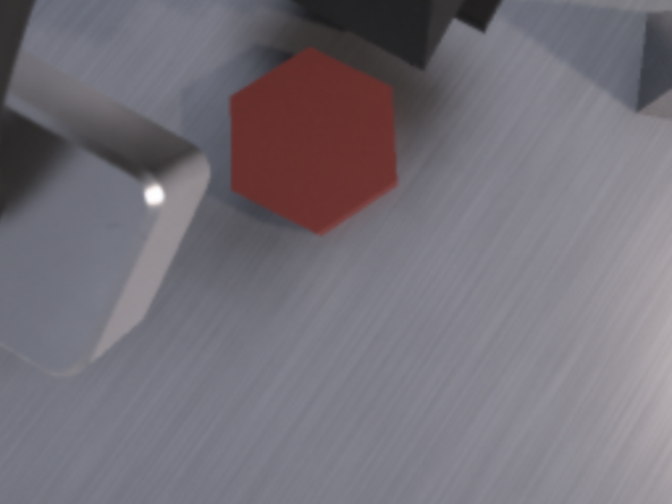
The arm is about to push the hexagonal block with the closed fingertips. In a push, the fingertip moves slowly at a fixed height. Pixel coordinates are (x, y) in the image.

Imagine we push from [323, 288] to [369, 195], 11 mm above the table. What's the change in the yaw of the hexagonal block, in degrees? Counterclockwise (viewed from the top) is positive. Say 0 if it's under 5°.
19
